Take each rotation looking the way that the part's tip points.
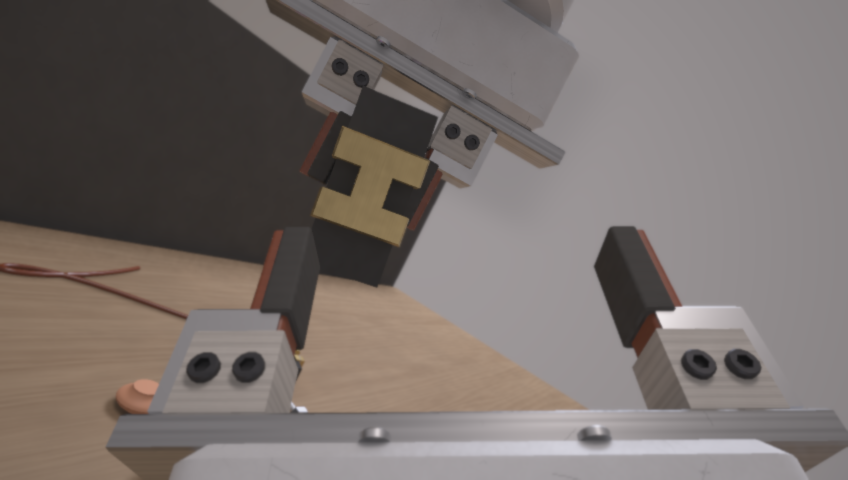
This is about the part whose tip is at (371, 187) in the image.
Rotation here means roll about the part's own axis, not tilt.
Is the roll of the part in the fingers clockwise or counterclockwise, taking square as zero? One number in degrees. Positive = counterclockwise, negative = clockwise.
-8

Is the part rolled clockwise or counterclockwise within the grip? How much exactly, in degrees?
Clockwise, 8 deg
